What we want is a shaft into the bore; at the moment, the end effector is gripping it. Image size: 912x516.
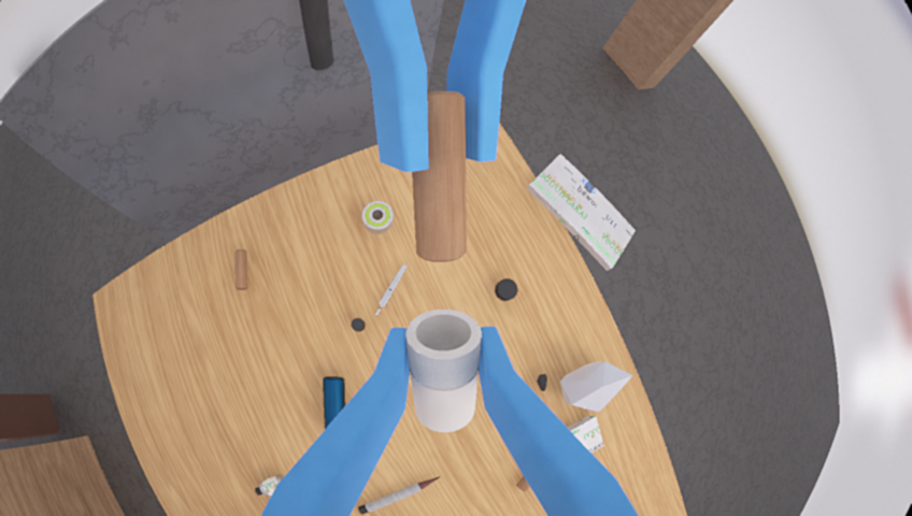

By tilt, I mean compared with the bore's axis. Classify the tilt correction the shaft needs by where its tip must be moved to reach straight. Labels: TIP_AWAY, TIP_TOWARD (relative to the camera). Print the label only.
TIP_AWAY
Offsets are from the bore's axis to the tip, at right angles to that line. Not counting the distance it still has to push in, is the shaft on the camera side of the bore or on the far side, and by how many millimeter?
On the far side, 5 mm.
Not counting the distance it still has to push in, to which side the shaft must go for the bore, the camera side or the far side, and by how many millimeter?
To the camera side, 5 mm.
